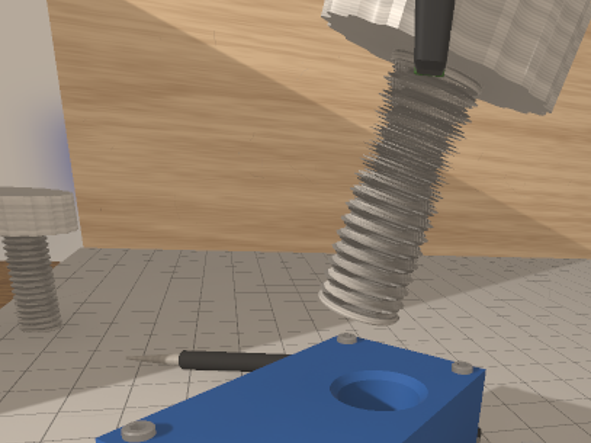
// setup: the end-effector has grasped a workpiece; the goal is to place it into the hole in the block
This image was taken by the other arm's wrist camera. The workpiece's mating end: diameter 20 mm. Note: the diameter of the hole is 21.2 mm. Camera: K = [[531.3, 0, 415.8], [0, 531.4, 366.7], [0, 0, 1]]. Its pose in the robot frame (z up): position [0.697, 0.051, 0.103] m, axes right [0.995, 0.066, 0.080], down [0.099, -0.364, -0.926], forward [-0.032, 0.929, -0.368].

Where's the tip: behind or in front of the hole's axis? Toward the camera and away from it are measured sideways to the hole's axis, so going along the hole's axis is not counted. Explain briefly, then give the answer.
Tip at (357, 308), hole at (379, 389)
Gap along the axis ≈ 22.1 mm
Pushed straight in, it lands at (354, 394)
Its miss has a component of 6.9 px toward the viewer
Scale that way ≈ 1.65 px/mm
Offset = 6.9 / 1.65 = 4.2 mm
=> in front

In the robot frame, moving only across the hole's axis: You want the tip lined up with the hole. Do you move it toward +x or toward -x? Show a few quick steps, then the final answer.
Move to the right ≈ 6.2 mm, along [0.99, 0.13, 0.00]
Move away from the viewer ≈ 4.2 mm, along [-0.13, 0.99, 0.00]
x: 6.2 × 0.99 + 4.2 × -0.13 = 5.6 mm
=> +x

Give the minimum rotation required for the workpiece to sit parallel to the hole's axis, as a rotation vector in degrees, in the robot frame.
[1, -16, 0]

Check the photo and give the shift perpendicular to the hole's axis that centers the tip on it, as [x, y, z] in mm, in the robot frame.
[5.6, 5.0, 0.0]

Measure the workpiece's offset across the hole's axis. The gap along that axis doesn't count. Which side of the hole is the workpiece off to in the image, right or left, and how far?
Left, 6.2 mm

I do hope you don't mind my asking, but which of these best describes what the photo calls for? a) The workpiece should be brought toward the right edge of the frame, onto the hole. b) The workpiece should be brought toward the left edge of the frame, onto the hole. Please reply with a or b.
a

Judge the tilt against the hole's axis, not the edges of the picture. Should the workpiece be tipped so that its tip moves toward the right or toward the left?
Its tip should move toward the right.

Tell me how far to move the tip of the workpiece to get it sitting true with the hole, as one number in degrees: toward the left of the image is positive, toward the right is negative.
-16°
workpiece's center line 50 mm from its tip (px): (434, 81)
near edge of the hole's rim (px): (379, 407)
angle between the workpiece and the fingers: 16°
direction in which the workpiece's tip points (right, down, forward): [-0.35, 0.87, 0.35]
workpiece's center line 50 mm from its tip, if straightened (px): (367, 65)
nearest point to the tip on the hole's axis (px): (384, 305)
